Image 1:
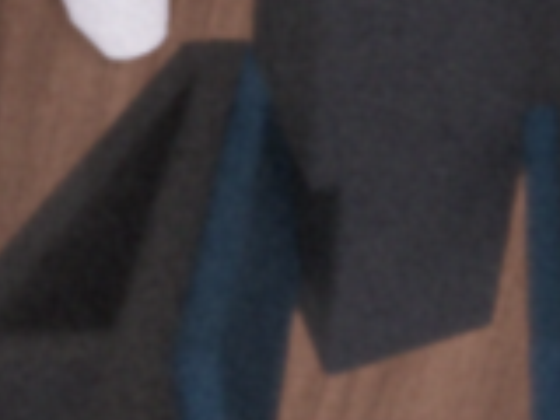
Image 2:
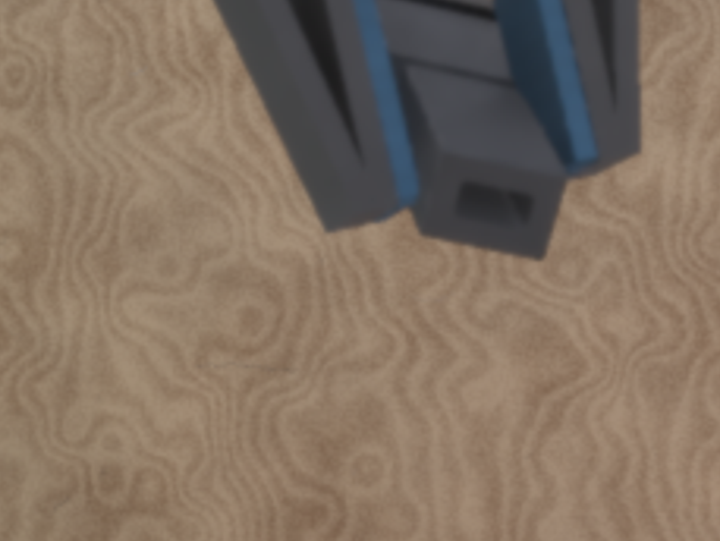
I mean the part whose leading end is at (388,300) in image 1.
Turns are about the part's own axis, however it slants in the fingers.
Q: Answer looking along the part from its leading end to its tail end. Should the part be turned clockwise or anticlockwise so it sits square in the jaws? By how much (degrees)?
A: anticlockwise, 22°
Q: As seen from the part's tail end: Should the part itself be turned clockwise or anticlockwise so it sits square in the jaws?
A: clockwise
